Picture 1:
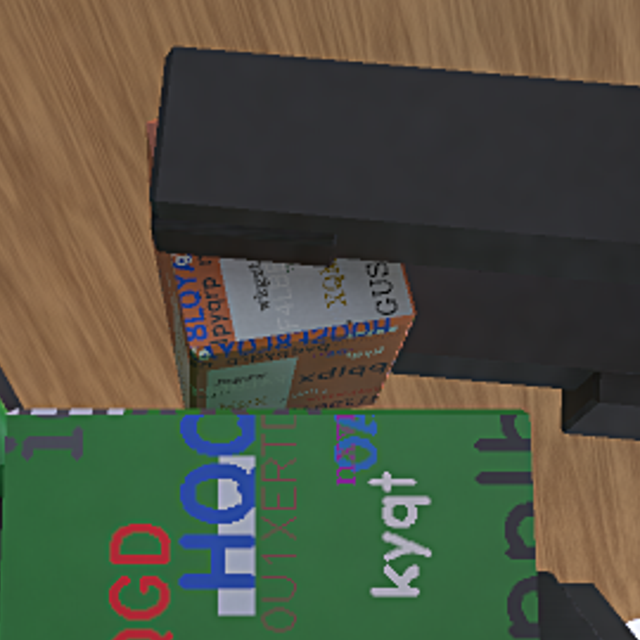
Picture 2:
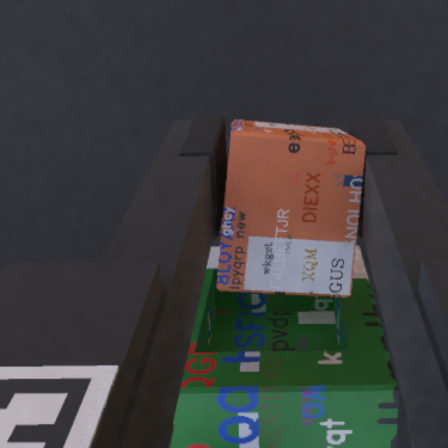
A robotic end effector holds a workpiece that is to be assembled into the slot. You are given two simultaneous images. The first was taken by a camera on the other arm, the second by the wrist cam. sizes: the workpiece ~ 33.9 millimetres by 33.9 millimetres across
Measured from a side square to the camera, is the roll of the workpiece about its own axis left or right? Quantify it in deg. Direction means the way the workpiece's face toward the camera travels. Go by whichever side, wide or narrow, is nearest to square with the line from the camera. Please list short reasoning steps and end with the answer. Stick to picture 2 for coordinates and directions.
Across its leading end, its midline runs from (221, 267) to (334, 274)
Square to the camera, that would run from (222, 265) to (335, 276)
So it's rolled about 7° right
Answer: 7 degrees right
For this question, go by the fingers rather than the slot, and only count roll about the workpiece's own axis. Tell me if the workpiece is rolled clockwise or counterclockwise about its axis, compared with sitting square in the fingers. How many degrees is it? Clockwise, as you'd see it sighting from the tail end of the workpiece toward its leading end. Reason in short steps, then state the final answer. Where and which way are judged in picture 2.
Across its leading end, its midline runs from (221, 267) to (334, 274)
Square in the fingers, that would run from (222, 265) to (335, 276)
So it's rolled about 5° counterclockwise
Answer: 5 degrees counterclockwise
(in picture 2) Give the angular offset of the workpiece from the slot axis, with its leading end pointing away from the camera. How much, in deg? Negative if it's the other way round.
-11
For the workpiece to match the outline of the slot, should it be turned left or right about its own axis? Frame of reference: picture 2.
left
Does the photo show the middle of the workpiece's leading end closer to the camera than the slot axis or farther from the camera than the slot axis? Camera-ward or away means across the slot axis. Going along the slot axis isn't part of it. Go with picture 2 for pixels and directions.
closer
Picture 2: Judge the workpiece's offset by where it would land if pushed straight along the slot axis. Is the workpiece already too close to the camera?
Yes
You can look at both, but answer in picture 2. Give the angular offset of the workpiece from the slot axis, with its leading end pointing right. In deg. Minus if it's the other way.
-6
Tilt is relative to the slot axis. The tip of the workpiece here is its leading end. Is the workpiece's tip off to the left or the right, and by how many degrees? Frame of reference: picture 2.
The left, 6°
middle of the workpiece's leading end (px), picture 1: (294, 382)
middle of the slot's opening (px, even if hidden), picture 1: (275, 458)
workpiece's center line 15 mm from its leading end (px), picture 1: (275, 299)
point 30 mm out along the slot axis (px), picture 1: (274, 277)
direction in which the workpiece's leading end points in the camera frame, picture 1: [0.20, 0.95, -0.25]
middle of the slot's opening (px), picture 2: (273, 304)
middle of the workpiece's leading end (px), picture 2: (278, 271)
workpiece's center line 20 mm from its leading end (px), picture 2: (285, 200)
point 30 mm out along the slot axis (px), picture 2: (272, 209)
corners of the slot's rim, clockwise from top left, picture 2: (213, 268), (334, 267), (348, 350), (194, 352)
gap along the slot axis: 12.8 mm
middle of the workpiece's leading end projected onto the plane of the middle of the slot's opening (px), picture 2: (279, 311)
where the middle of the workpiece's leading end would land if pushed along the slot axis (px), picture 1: (294, 460)
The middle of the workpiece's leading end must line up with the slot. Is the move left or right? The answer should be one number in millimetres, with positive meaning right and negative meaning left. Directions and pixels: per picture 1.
-3.1
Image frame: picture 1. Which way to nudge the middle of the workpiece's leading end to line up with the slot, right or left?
left
